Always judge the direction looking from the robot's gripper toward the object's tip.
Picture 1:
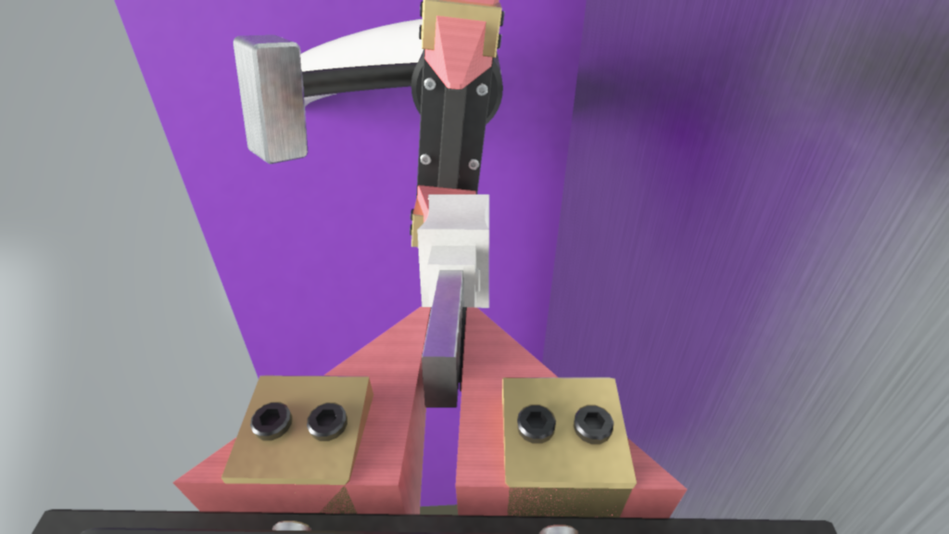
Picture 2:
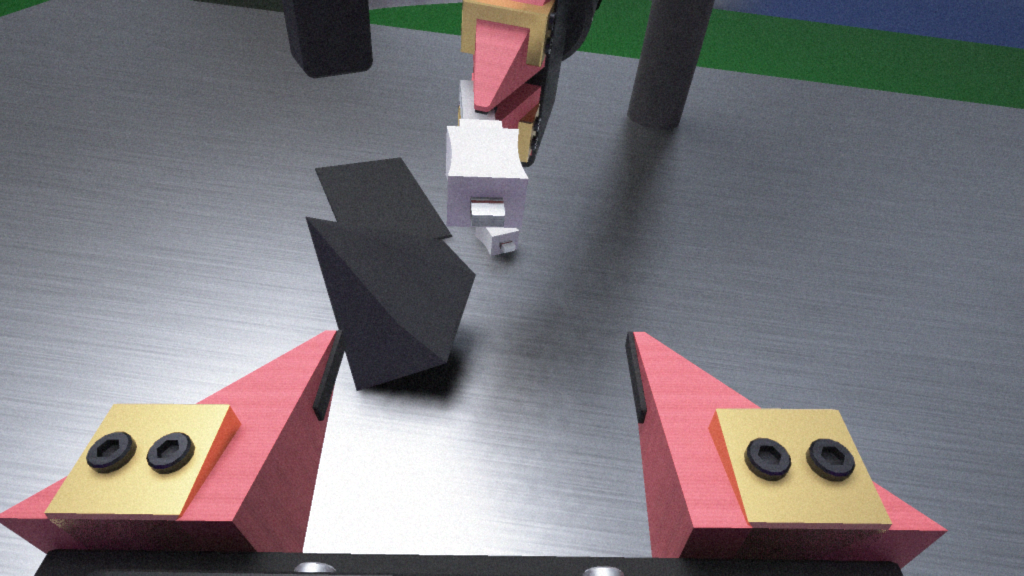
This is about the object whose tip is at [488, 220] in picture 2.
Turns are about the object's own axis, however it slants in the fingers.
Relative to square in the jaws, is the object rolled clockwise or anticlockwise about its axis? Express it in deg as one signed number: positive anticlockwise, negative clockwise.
0
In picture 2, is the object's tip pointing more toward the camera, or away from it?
Toward
